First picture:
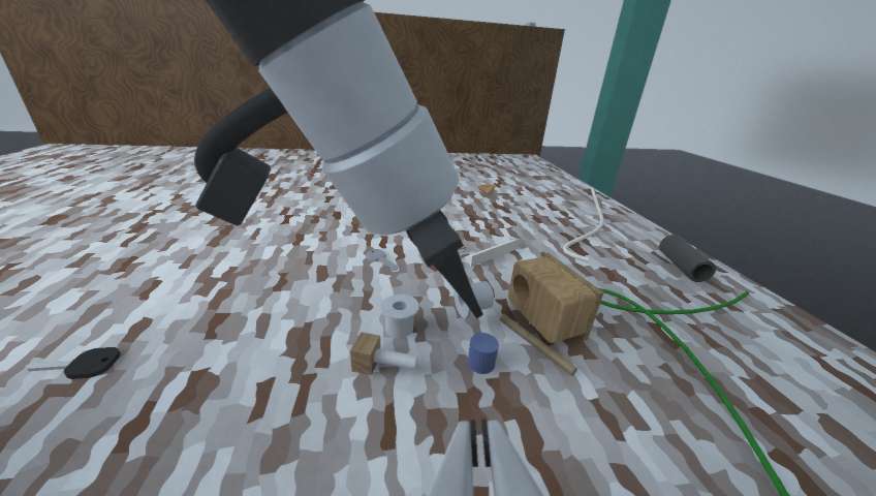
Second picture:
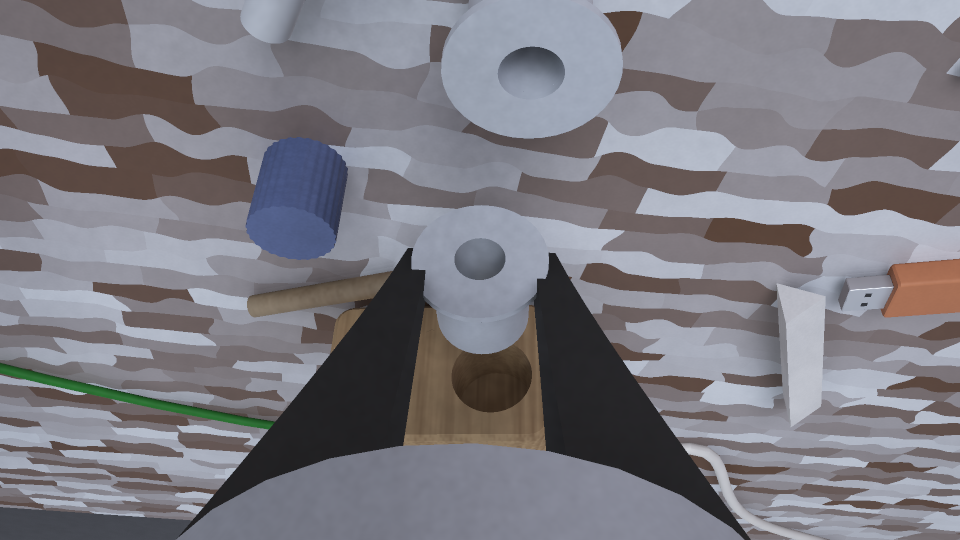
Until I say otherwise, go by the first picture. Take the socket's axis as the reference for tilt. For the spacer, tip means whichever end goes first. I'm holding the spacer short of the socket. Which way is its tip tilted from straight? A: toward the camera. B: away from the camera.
A
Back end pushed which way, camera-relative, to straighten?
Toward the camera.
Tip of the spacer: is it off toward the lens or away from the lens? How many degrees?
Toward the lens, 2°
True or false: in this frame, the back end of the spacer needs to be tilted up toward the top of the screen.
False
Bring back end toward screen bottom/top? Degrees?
Toward screen bottom, 2°
